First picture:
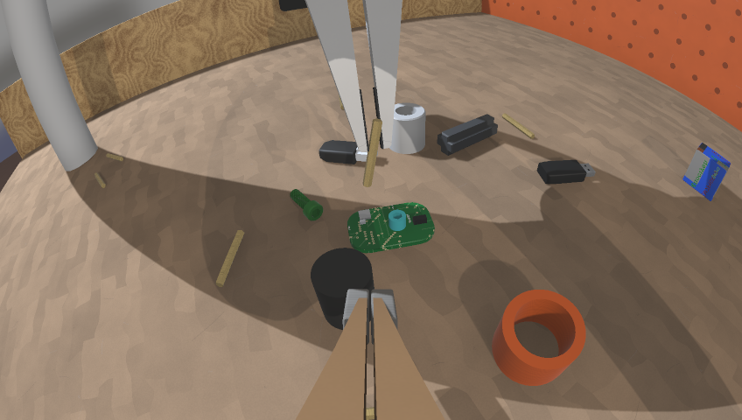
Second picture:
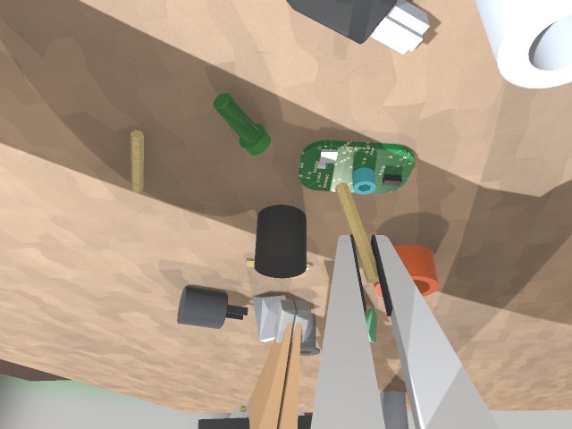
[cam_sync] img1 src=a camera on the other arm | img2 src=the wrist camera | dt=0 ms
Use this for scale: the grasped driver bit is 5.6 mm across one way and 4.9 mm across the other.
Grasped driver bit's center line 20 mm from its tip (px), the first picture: (371, 156)
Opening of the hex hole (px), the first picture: (397, 215)
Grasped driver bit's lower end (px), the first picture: (366, 185)
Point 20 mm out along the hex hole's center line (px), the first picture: (396, 189)
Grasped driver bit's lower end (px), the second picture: (341, 186)
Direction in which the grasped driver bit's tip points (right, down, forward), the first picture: [-0.14, 0.77, 0.62]
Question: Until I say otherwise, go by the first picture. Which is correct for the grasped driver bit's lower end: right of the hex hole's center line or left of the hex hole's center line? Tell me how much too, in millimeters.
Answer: Left, 16.9 mm
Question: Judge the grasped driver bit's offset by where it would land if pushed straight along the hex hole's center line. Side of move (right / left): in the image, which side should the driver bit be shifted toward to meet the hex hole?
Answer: Right
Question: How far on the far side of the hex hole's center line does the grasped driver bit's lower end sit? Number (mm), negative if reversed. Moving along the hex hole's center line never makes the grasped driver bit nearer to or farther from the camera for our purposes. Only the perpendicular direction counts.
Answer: 15.7
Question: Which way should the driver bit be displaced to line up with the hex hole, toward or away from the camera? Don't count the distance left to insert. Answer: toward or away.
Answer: toward
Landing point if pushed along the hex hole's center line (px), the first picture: (368, 200)
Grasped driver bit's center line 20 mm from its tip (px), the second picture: (355, 226)
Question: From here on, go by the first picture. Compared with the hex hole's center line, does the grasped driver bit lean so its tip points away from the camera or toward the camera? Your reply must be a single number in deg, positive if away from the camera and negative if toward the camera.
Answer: -4
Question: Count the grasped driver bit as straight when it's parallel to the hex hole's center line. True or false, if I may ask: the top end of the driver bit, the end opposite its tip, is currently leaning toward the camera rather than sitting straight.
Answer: False
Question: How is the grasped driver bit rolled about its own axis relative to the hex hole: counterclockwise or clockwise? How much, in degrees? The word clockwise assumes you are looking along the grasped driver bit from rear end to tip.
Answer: Unclear from this view: probably between 2° clockwise and 28° counterclockwise. A closer look or another angle would help.
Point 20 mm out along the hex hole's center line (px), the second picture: (367, 225)
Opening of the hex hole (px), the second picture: (364, 188)
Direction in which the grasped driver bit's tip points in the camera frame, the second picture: [-0.21, -0.82, 0.54]
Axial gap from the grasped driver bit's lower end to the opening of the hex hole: 12.4 mm
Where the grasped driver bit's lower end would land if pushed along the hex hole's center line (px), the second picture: (339, 162)
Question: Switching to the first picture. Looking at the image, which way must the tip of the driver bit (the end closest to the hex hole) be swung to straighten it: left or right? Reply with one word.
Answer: right
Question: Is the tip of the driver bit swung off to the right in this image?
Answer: No.
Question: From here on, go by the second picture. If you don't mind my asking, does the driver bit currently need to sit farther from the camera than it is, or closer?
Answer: farther
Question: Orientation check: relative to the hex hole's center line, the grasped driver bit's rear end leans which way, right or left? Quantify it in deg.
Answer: Right, 13°
